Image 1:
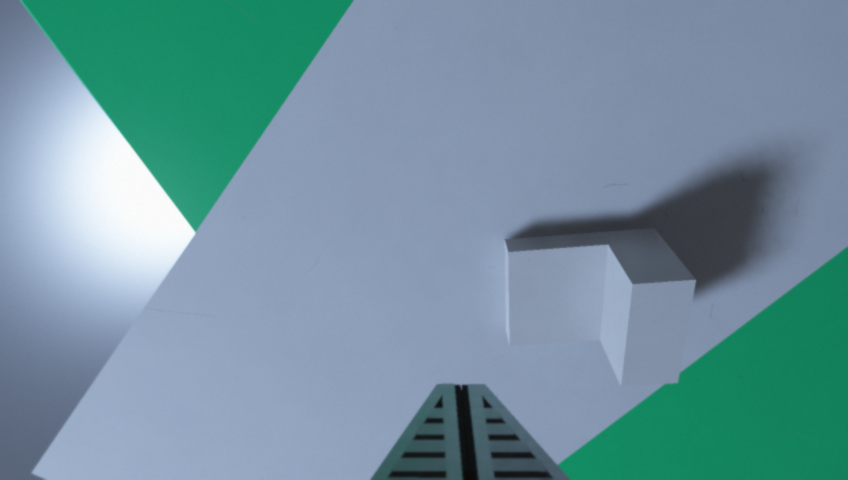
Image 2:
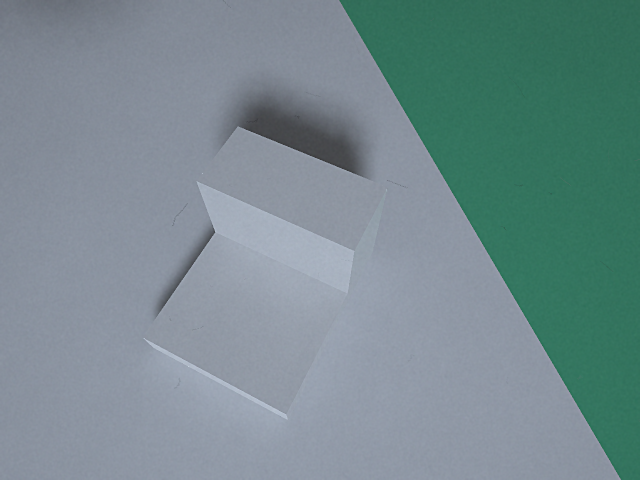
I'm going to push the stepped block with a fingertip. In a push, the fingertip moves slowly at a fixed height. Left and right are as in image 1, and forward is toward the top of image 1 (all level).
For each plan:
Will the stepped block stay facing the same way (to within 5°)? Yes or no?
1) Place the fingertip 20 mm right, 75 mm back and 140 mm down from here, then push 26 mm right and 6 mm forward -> Yes
